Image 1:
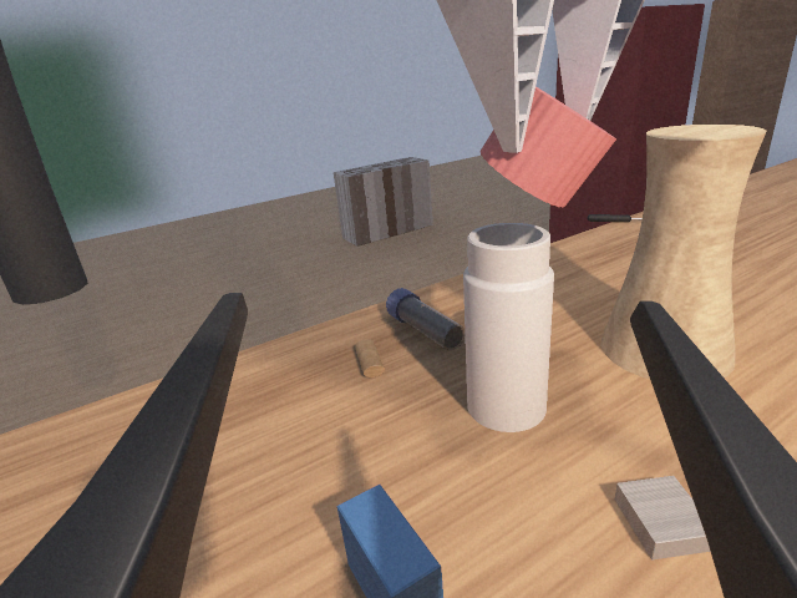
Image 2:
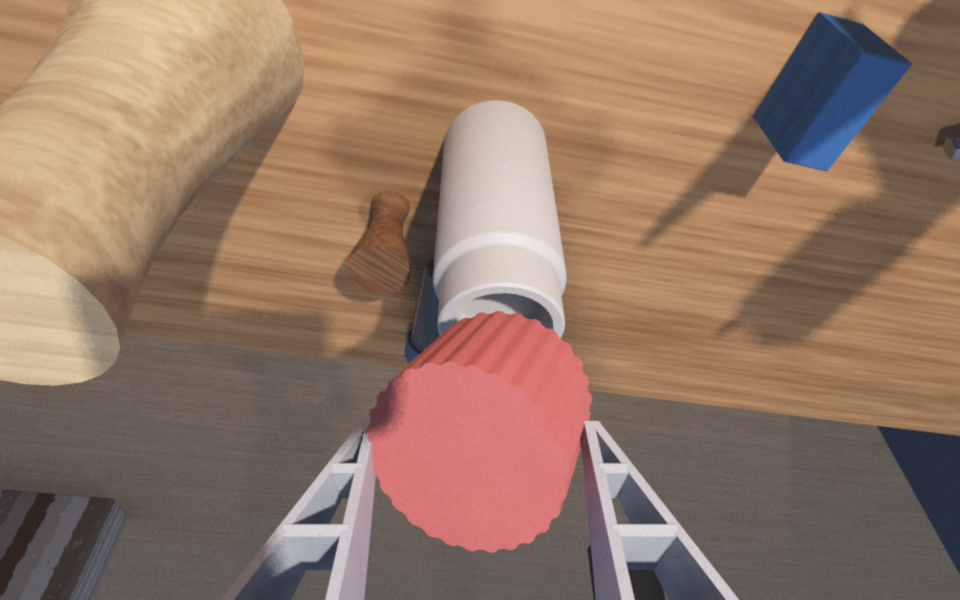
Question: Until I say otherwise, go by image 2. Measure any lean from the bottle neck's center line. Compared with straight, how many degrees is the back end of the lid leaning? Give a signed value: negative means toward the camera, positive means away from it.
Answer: -30°
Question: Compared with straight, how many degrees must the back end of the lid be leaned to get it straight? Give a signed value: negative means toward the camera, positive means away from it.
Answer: +30°
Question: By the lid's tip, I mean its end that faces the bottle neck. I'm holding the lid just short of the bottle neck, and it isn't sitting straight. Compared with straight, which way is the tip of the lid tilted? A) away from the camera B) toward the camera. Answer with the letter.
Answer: A
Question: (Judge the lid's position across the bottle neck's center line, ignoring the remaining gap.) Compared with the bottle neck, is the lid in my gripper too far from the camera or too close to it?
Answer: It's too close to the camera.
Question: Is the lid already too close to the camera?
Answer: Yes
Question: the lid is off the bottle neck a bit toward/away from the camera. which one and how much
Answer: toward, 6.5 mm
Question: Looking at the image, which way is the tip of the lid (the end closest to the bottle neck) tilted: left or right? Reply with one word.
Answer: right
